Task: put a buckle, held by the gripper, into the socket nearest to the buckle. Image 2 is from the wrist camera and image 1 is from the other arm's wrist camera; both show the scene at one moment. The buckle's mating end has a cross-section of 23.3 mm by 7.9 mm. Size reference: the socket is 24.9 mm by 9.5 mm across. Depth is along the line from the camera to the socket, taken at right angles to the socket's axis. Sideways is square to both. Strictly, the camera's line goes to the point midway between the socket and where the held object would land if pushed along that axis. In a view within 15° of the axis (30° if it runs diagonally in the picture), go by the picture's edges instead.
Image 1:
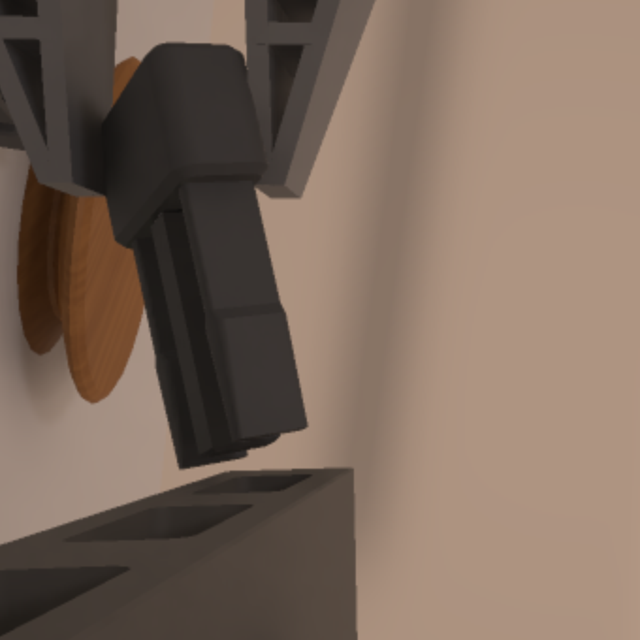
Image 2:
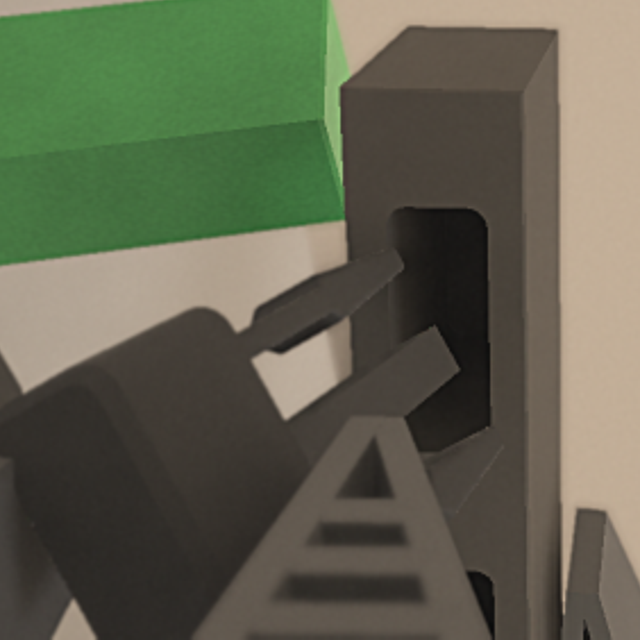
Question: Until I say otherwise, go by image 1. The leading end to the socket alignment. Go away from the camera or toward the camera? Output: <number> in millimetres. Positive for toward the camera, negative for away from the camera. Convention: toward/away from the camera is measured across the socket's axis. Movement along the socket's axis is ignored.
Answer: -1.1

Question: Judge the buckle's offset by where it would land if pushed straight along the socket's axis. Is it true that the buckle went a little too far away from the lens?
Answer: No

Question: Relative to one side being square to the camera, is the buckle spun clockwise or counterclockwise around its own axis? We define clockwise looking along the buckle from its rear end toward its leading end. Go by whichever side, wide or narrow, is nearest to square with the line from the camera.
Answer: Counterclockwise

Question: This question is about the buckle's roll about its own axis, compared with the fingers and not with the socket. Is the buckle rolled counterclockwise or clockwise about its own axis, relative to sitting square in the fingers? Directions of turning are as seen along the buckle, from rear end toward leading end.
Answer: Counterclockwise

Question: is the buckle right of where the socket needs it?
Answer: no

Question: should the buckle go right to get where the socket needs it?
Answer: yes

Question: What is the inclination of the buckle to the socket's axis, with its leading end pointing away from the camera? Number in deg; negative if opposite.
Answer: -8

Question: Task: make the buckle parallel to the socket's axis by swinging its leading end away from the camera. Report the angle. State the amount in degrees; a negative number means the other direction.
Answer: 8

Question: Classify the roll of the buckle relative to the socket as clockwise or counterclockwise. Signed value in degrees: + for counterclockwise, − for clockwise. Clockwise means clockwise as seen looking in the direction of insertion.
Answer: 32
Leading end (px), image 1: (240,449)
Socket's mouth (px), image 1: (257,483)
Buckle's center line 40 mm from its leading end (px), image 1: (168,114)
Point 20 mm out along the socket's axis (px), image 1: (254,307)
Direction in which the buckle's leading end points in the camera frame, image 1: [0.24, 0.96, -0.10]
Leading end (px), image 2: (415,364)
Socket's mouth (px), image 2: (439,332)
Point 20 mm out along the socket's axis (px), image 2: (391,433)
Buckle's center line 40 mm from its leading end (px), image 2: (158,561)
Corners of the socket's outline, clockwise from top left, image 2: (385,206), (487,208), (491,454), (393,452)
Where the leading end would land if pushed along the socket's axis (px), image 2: (424,346)
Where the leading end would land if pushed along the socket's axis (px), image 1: (241,484)
